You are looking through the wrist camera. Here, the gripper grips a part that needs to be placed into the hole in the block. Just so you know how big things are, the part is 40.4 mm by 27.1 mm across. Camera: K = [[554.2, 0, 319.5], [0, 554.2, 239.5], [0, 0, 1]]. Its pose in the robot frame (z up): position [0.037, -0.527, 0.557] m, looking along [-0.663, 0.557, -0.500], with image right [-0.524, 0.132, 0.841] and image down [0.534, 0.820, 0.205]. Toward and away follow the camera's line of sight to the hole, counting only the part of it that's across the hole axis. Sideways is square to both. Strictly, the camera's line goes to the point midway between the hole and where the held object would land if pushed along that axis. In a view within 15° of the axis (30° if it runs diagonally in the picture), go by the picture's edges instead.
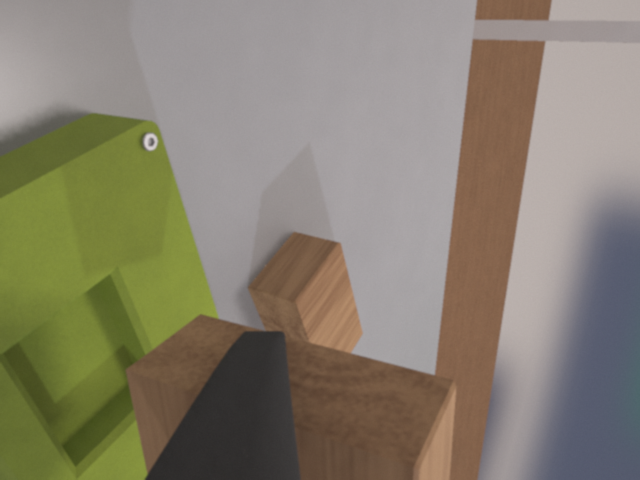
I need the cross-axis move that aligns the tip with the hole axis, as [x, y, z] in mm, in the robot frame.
[2.2, 0.1, 0.0]

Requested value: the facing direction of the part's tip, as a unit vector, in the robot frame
[0.10, 0.00, -1.00]

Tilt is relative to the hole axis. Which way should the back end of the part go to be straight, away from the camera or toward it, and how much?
Toward the camera, 2.4 degrees.

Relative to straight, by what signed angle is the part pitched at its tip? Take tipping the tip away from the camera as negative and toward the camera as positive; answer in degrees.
+2.4°

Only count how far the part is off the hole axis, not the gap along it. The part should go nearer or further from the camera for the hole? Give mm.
Nearer, 0.9 mm.

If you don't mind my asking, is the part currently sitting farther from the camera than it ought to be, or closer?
farther

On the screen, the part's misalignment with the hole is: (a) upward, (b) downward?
(a) upward

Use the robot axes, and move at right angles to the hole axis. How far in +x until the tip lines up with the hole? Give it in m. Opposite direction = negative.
0.0022

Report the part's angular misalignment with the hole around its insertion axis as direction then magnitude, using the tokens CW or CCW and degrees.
CW 12.4

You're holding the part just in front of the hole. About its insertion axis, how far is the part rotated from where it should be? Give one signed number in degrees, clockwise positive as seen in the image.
+12.4°

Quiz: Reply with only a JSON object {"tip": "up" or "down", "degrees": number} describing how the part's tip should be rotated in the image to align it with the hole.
{"tip": "up", "degrees": 5.2}

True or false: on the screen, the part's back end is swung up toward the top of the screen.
True
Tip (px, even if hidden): (174, 404)
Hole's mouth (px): (97, 373)
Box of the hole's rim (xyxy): [7, 275, 162, 470]
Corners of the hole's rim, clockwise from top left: (7, 355), (114, 275), (162, 387), (79, 470)
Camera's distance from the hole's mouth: 17.6 cm
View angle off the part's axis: 54.7 degrees
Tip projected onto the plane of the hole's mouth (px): (102, 368)
